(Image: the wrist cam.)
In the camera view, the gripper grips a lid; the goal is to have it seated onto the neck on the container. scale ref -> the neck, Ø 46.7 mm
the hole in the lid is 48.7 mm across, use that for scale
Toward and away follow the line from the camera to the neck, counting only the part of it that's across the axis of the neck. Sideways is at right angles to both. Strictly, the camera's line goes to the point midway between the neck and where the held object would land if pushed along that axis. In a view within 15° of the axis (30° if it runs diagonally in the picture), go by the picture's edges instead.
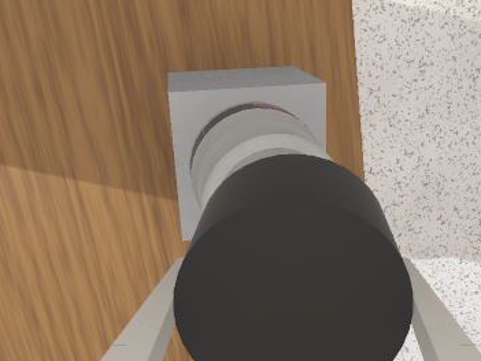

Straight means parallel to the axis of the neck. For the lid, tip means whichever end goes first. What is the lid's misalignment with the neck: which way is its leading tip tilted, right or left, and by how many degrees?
Right, 12 degrees
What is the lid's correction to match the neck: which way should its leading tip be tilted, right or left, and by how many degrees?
Left, 12 degrees
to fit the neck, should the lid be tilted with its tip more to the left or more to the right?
left
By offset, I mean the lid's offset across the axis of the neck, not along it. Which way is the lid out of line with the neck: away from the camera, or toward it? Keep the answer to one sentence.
It is out of line away from the camera.
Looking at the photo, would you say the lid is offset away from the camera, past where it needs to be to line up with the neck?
Yes
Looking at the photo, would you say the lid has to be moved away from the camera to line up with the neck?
No
